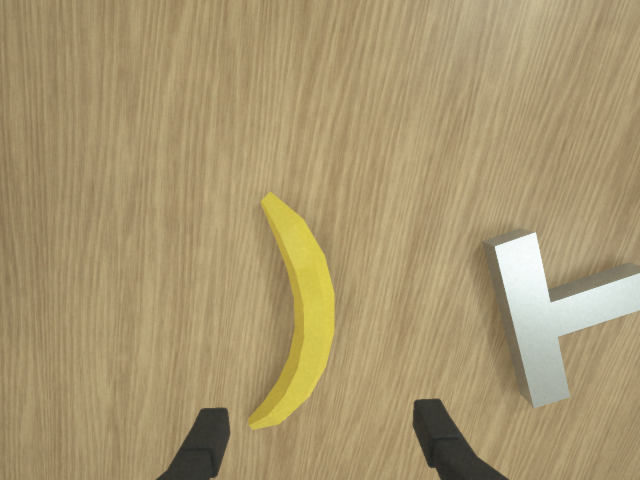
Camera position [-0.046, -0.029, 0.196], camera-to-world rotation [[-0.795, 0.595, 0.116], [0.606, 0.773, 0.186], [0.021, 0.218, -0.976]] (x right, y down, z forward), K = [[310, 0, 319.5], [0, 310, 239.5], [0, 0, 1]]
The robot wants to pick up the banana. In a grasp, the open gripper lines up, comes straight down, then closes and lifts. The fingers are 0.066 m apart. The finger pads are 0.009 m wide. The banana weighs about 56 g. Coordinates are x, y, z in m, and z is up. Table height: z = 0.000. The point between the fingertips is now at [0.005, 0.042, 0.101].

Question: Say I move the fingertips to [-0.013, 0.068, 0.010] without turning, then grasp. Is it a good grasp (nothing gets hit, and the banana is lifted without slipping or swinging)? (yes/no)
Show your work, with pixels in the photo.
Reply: Open fingertips: [312, 325] and [413, 321]
Their height above the table: 0.010 m
Way in: a finger hits the banana at [304, 337].
Answer: no
